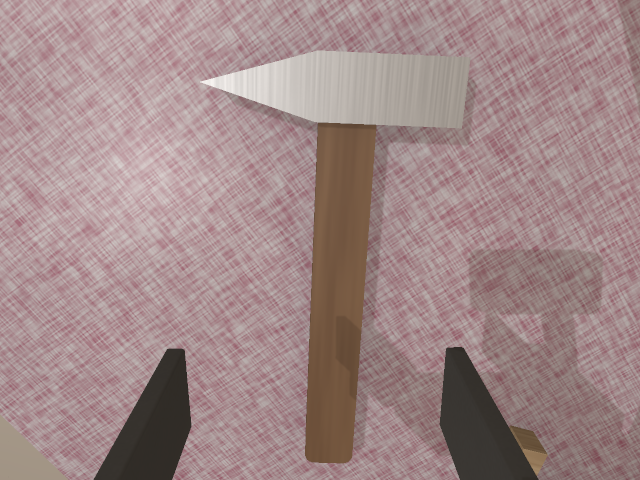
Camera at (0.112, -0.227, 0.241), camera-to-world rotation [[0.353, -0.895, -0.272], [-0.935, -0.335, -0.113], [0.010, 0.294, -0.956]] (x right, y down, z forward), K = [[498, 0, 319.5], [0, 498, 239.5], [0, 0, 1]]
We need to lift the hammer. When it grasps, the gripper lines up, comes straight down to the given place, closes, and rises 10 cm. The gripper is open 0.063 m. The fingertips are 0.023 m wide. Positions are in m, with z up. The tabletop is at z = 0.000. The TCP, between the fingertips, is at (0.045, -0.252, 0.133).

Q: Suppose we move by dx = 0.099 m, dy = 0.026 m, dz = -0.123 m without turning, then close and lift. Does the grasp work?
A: No

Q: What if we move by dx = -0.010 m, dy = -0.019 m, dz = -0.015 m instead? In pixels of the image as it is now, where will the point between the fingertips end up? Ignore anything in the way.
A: (365, 403)

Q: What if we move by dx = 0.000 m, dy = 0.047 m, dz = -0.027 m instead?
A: (164, 283)

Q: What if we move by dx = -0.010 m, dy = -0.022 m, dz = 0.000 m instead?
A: (380, 442)

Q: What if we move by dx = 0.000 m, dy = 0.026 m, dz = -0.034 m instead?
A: (236, 297)
